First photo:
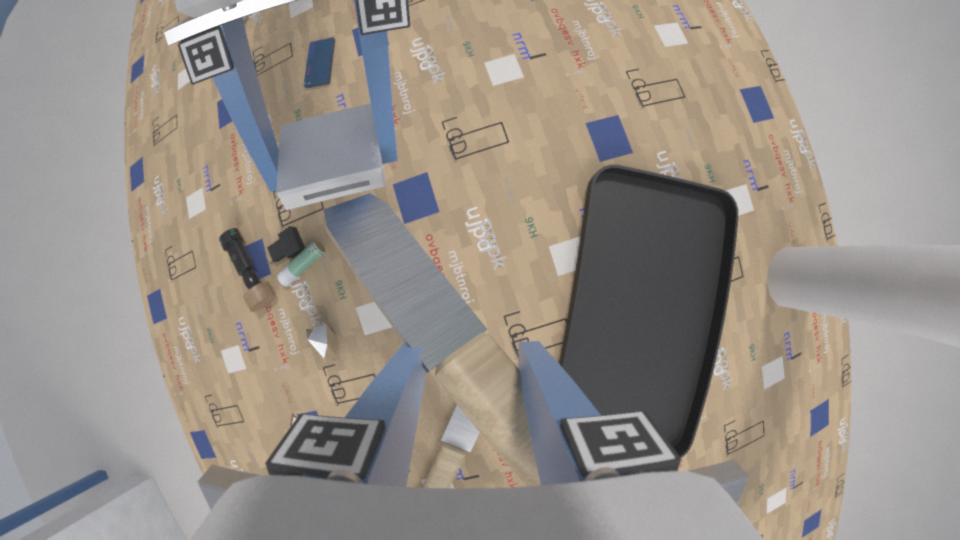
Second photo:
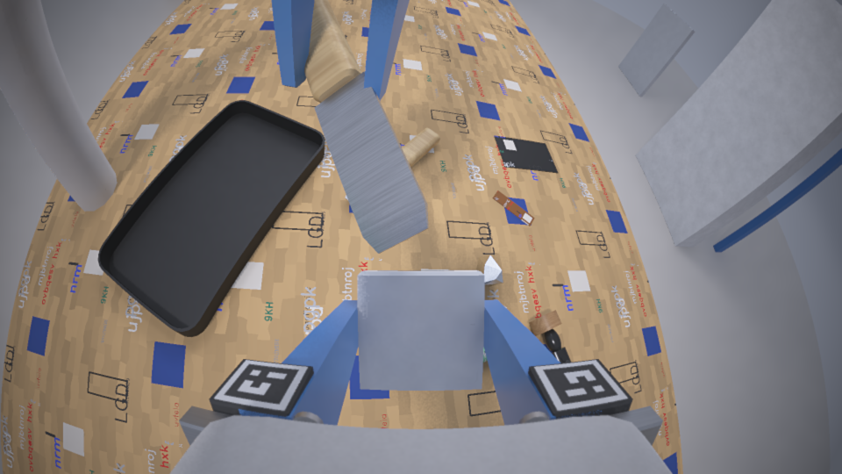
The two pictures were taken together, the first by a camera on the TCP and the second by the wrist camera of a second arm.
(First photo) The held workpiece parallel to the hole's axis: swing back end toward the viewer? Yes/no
yes

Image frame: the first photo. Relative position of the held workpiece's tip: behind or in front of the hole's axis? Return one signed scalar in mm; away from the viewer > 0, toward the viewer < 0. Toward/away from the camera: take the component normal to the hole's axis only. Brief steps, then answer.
The first photo: leading end at (347, 201), hole at (336, 190)
The second photo: leading end at (402, 241), hole at (415, 271)
Let g be the gap along the axis, d the offset away from the first photo's camera, and s the offset to the right in the first photo
s ≈ 3.8 mm
In the first photo it looks 4.9 mm out along the axis: 0.76 g + 0.65 d - 0.01 s = 4.9
In the second photo it looks 10.4 mm out along the axis: 1.0 g + 0.04 d + 0.01 s = 10.4
Solving: g = 10.6 mm, d = -4.7 mm
Final answer: -4.7

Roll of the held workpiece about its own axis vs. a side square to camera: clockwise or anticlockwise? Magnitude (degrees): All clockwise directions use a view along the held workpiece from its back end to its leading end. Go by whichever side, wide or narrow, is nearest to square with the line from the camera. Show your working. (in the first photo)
Across its leading end, its midline runs from (323, 210) to (369, 193)
Square to the camera, that would run from (325, 218) to (369, 185)
So it's rolled about 30° clockwise
Final answer: 30° clockwise

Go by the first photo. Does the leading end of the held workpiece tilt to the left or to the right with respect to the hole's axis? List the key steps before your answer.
Leading end at (347, 201)
50 mm back along its center line: (423, 304)
If it were straight, that would be at (365, 324)
The difference has a component of 61.9 px to the right
At about 3.02 px/mm, that's 61.9 / 3.02 = 20.5 mm
Its back end leans asin(20.5 / 50) = 24° that way, so its leading end points to the left
Final answer: left

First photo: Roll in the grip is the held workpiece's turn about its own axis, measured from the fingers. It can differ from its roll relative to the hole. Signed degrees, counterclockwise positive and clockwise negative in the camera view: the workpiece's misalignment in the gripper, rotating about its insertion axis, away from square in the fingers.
-29°

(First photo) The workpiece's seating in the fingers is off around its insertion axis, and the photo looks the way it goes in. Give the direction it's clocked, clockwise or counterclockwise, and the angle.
clockwise, 29°

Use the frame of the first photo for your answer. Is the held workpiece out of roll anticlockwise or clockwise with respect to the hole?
clockwise

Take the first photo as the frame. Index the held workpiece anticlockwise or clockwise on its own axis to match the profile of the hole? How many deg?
22° anticlockwise

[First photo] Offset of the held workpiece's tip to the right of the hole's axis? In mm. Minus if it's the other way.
3.8

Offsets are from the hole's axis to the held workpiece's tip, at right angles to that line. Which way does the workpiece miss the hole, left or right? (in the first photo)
right
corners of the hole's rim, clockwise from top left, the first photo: (302, 195), (368, 179), (370, 185), (305, 200)
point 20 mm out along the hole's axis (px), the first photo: (340, 230)
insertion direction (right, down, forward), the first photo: [-0.28, -0.87, 0.42]
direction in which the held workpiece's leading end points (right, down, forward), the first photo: [-0.63, -0.75, 0.21]
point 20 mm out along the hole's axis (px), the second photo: (415, 216)
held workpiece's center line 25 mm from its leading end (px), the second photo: (376, 179)
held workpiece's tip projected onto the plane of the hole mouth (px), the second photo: (402, 271)
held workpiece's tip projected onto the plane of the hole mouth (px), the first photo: (345, 181)
